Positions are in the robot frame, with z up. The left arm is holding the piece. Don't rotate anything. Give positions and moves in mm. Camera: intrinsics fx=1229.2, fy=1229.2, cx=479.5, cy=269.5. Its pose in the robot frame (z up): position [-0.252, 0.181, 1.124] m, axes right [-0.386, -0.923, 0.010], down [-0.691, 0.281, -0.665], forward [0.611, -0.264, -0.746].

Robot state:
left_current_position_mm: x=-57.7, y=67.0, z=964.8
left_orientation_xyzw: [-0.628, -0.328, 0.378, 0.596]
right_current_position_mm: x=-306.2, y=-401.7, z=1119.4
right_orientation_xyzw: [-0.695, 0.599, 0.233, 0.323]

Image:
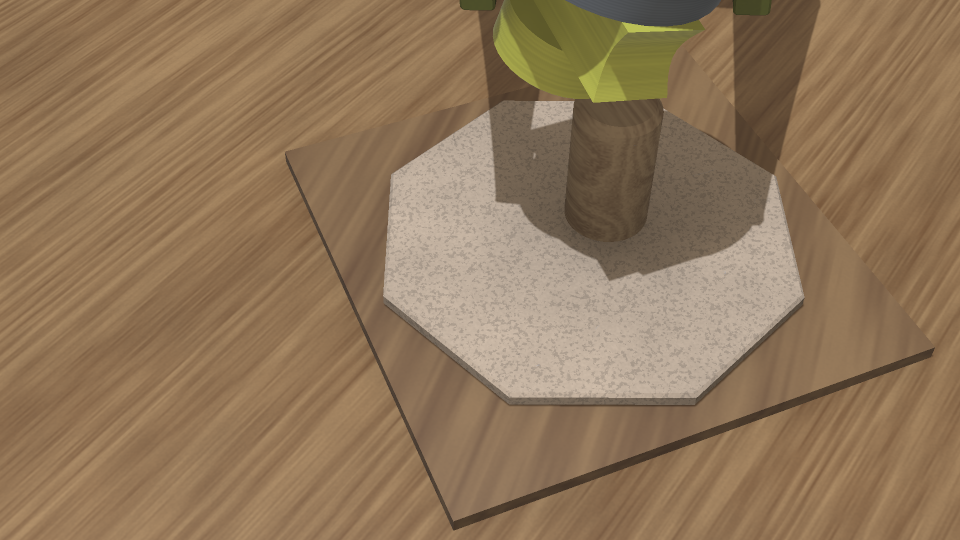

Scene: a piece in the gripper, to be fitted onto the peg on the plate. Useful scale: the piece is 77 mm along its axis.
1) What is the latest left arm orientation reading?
[-0.628, -0.328, 0.378, 0.596]

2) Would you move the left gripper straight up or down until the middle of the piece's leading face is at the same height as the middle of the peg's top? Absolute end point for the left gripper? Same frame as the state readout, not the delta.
x=-57.7, y=67.0, z=948.4

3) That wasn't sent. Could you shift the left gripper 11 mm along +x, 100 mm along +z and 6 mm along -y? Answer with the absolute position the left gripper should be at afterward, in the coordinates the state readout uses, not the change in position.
x=-46.7, y=61.0, z=1064.8
